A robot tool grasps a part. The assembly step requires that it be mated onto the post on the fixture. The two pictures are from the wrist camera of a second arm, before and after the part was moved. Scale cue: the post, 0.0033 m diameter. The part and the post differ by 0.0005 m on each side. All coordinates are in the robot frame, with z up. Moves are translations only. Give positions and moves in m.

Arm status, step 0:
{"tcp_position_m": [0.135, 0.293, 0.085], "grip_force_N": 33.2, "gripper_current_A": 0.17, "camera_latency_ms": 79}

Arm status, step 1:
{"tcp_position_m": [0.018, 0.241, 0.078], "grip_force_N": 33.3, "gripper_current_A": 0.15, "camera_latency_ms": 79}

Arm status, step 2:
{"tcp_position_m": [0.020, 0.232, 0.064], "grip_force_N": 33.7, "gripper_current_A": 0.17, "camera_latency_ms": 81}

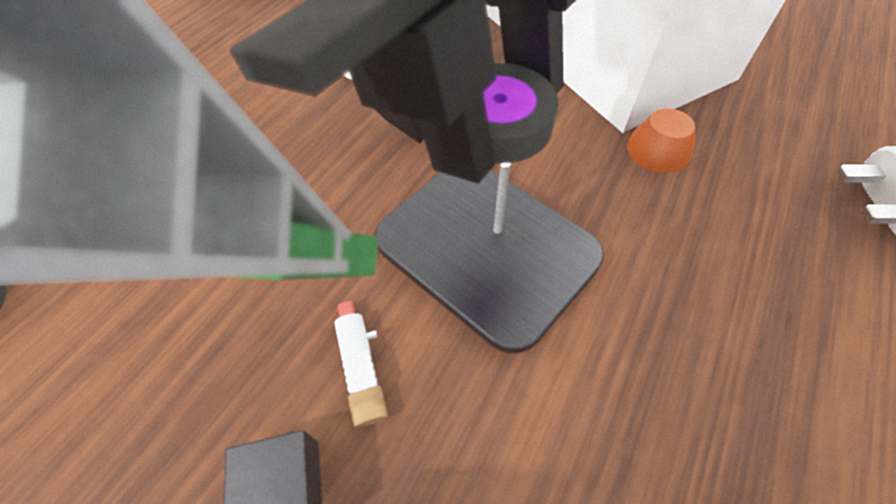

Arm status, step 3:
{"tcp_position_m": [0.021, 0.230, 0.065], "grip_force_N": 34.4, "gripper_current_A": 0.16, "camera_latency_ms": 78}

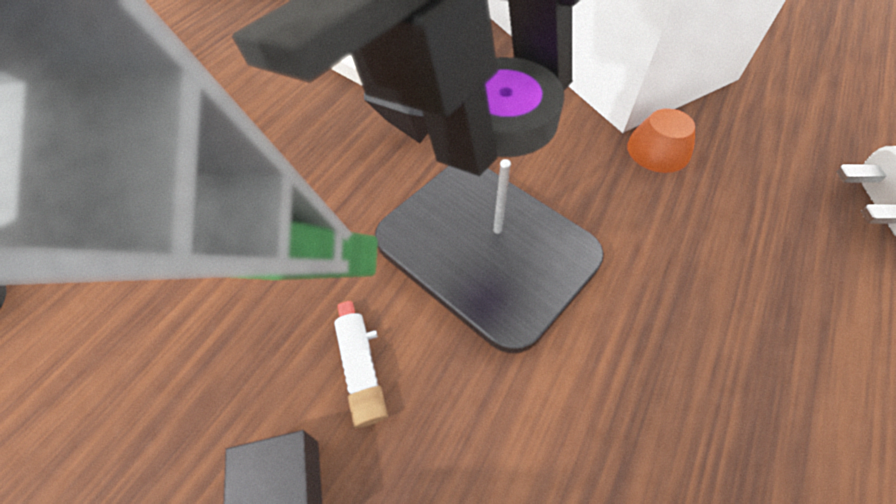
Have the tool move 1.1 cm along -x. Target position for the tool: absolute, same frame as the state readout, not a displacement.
[0.010, 0.230, 0.065]
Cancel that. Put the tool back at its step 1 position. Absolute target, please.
[0.018, 0.241, 0.078]
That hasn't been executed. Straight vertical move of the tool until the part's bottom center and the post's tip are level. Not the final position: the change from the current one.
[0.000, 0.000, -0.020]
